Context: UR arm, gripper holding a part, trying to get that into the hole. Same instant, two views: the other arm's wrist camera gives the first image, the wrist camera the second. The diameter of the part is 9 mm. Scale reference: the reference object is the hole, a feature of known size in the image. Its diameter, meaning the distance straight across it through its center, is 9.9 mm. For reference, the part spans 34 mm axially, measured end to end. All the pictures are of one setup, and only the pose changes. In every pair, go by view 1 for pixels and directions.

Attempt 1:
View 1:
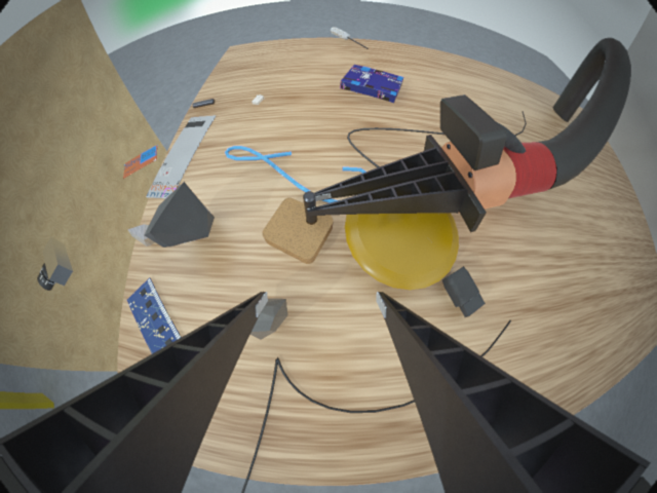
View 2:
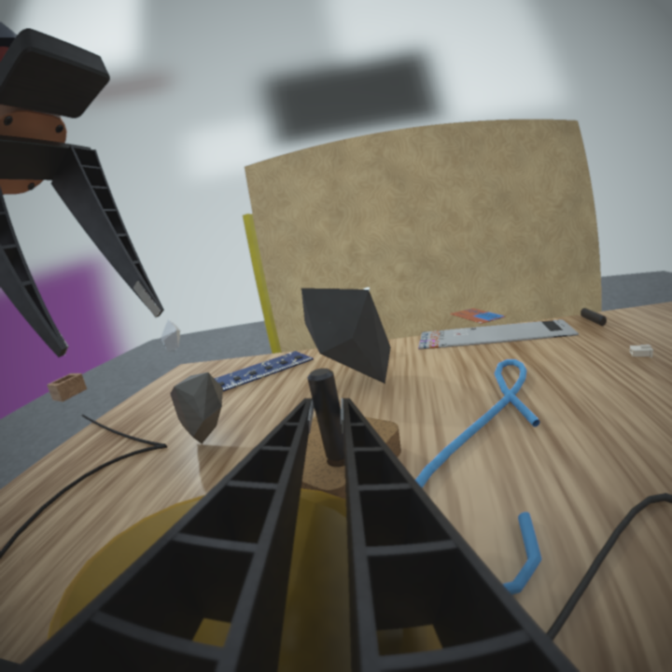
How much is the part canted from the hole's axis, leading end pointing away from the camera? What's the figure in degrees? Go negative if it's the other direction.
-0.1
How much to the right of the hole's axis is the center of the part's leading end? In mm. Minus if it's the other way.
+0.1
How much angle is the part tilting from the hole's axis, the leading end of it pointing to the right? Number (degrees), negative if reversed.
-0.2

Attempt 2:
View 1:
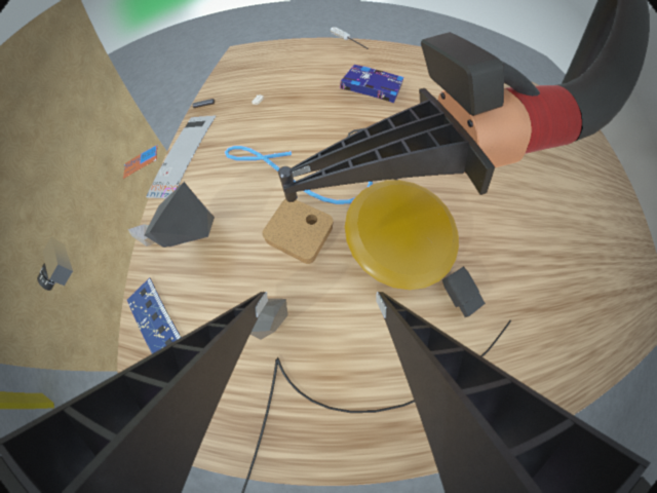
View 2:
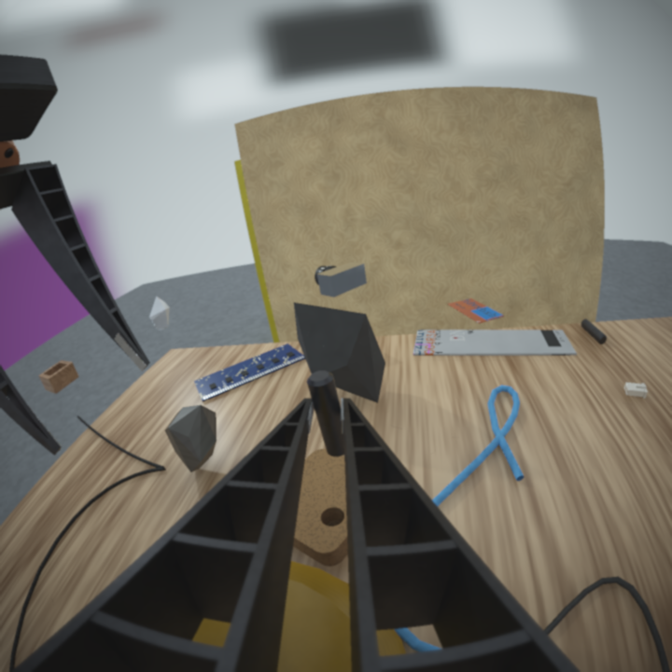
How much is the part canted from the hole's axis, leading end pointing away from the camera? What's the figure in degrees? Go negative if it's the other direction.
+2.1
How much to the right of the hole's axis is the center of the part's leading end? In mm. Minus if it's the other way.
-12.4
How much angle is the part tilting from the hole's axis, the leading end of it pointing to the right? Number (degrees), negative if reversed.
+1.0

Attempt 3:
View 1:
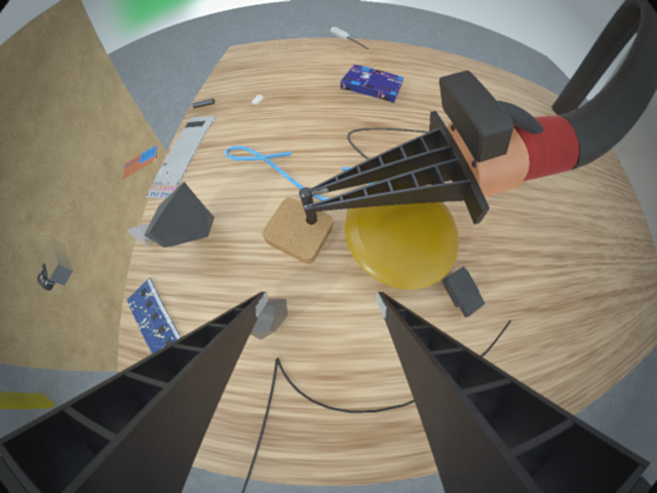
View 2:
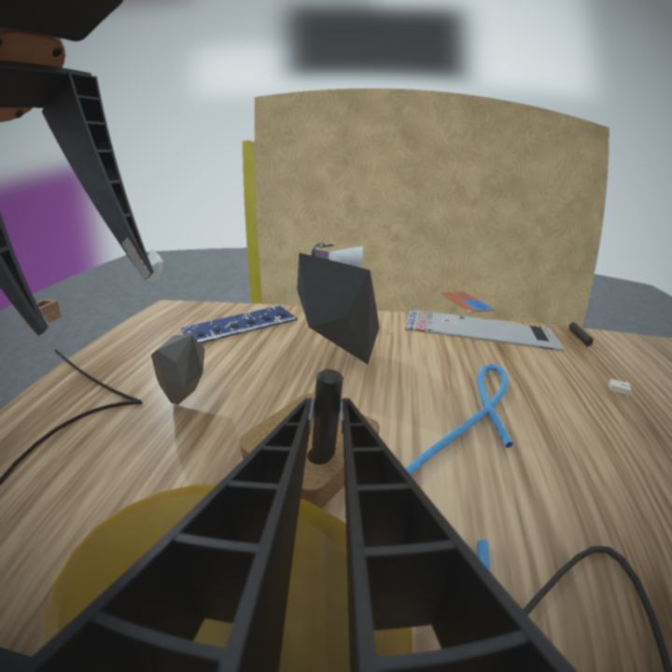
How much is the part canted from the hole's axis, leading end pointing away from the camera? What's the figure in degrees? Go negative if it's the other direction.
-4.7
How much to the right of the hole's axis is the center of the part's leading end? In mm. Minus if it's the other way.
+0.5
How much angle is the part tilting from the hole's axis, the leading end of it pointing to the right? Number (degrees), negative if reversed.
+5.1
